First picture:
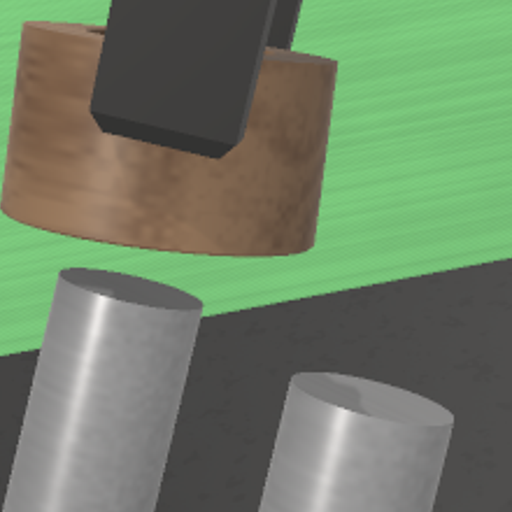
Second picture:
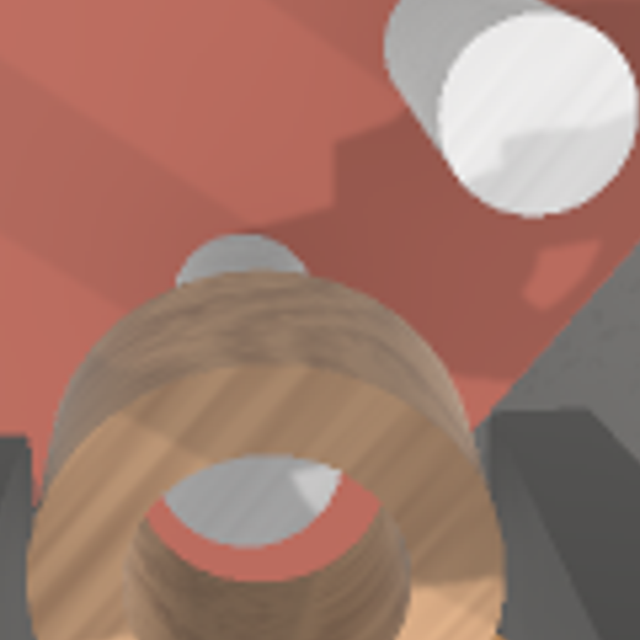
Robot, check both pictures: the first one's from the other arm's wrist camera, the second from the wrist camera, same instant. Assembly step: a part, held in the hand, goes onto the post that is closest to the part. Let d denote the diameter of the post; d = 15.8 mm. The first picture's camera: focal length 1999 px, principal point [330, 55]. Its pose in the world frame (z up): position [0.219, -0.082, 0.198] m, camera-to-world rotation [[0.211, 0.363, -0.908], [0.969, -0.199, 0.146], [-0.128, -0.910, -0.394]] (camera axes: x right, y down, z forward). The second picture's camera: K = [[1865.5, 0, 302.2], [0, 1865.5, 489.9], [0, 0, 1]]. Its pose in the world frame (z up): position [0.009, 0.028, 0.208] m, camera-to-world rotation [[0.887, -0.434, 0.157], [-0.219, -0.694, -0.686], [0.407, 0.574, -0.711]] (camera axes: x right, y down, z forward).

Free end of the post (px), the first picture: [131, 288]
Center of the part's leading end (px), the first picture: [158, 226]
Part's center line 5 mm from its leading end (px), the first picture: [164, 180]
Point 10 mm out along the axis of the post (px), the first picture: [153, 198]
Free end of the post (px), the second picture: [247, 457]
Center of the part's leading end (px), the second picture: [261, 469]
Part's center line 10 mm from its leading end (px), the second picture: [264, 525]
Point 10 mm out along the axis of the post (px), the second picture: [248, 497]
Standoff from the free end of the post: 7.3 mm
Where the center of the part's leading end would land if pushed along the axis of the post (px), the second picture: [259, 441]
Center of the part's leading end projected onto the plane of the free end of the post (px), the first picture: [142, 293]
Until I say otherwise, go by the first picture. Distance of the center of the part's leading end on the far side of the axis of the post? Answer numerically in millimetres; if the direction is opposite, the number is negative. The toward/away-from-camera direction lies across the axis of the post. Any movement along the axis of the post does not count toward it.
-1.2
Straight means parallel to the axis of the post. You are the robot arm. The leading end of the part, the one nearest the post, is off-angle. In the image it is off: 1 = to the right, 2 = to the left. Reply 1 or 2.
1
